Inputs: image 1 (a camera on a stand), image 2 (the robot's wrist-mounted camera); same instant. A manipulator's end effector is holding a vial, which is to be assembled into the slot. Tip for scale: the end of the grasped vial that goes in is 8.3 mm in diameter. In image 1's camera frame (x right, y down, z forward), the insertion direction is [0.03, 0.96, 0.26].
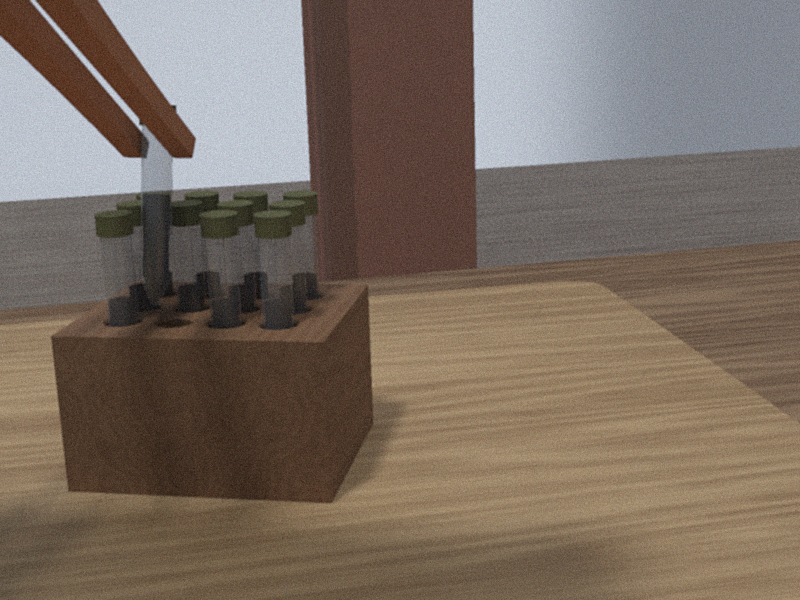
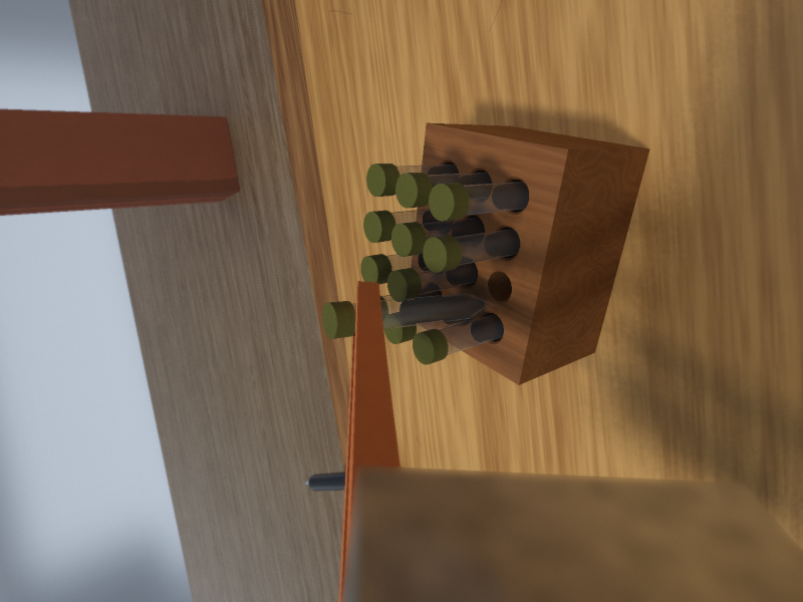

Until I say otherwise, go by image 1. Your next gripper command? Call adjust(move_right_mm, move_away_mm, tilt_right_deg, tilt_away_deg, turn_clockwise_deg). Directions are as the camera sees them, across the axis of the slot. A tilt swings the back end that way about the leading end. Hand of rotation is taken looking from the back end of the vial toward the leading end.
adjust(4.7, -2.0, -6, -7, 0)
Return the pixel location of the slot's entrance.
(174, 322)
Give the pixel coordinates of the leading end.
(155, 304)
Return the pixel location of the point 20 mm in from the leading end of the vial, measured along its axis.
(156, 231)
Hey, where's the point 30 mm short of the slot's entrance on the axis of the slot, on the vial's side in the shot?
(165, 214)
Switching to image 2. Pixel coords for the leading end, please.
(485, 303)
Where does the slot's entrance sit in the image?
(498, 286)
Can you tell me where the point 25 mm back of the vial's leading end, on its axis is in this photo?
(420, 311)
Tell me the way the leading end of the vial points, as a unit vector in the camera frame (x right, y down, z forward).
[0.86, -0.08, 0.51]
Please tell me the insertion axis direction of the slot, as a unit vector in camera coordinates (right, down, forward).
[0.78, -0.18, 0.60]
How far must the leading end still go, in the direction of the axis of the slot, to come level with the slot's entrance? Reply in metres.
0.0049 m
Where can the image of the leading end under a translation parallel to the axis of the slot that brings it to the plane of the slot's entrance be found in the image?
(495, 301)
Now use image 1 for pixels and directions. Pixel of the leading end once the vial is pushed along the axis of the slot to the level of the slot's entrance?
(156, 321)
